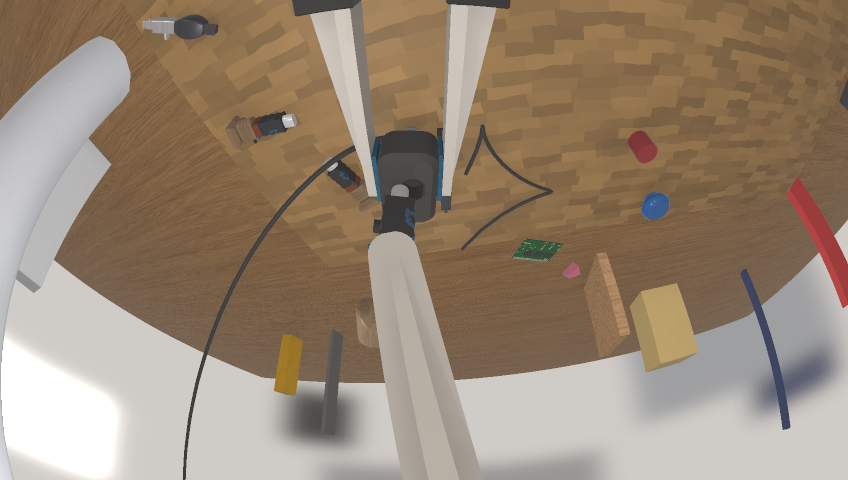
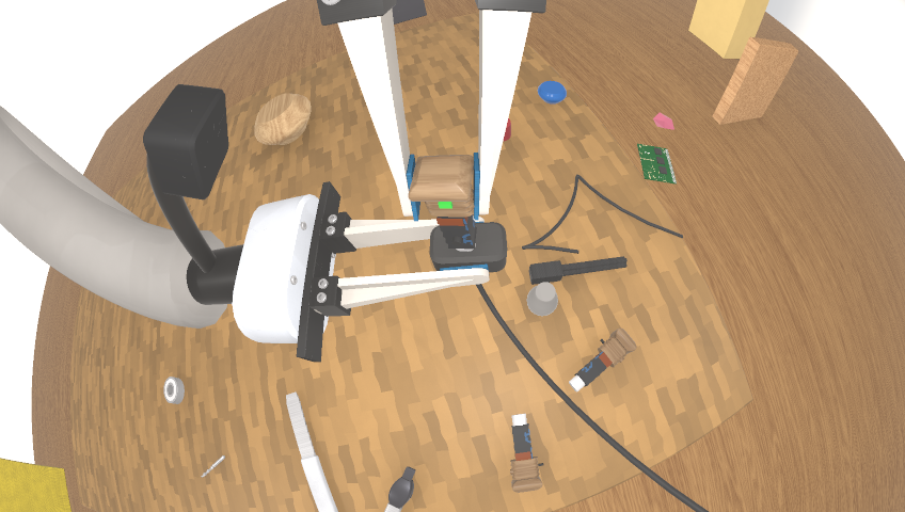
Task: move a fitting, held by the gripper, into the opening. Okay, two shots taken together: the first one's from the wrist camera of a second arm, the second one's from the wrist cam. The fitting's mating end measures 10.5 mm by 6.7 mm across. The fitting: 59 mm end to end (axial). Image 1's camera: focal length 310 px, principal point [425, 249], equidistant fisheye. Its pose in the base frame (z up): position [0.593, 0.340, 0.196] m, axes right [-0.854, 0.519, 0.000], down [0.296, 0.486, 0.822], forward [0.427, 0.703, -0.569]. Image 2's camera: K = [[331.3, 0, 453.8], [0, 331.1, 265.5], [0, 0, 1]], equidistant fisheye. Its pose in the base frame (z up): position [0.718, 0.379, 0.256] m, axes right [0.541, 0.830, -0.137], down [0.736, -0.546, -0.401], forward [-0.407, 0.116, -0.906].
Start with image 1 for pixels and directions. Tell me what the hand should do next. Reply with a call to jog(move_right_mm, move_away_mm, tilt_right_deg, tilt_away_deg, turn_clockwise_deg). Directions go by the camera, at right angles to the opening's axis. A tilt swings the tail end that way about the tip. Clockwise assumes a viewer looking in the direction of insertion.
jog(5.1, -1.6, 0, 5, -8)
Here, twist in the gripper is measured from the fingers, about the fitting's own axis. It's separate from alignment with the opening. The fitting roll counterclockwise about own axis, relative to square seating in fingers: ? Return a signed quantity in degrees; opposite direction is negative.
-8
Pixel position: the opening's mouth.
[413, 190]
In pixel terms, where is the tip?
[399, 194]
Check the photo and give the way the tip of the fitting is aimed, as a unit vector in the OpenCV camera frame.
[0.00, -0.79, 0.61]
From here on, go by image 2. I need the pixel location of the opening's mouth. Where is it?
[462, 237]
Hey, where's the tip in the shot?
[465, 245]
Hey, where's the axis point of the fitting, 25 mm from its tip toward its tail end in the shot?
[456, 219]
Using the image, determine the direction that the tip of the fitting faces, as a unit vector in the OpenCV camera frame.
[0.18, 0.40, 0.90]
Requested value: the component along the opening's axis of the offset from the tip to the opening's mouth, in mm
0.5
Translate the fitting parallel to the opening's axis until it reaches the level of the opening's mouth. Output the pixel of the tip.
[465, 246]
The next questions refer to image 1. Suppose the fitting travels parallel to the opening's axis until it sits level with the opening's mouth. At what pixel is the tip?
[399, 193]
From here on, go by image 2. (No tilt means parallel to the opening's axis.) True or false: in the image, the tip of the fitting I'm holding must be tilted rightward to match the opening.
False
